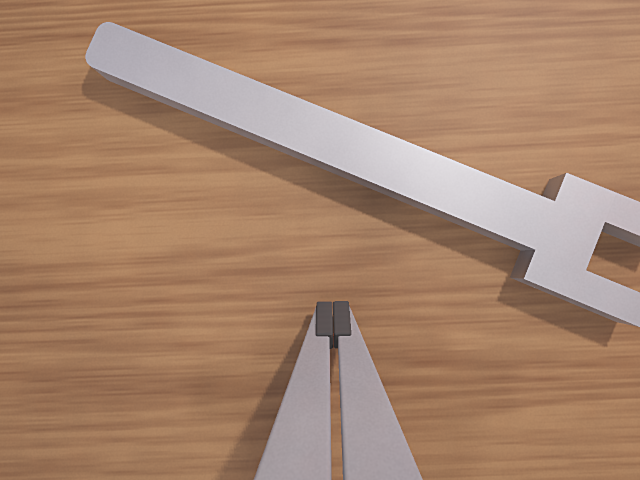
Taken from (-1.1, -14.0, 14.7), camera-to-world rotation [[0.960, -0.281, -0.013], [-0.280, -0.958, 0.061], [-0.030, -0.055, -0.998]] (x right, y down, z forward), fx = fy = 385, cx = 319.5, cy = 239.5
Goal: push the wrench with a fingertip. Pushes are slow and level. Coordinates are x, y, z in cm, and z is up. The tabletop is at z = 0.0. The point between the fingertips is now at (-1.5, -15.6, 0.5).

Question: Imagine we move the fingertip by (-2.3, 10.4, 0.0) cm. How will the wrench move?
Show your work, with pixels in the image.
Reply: The push goes from (332, 308) to (198, 63).
In the image, it goes mostly up.
The center of mass is at (389, 166).
The push's line passes left of the center of mass.
Pushing up, left of the center of mass, turns it clockwise.
Answer: It slides, and turns clockwise by about 10° (seen from above).
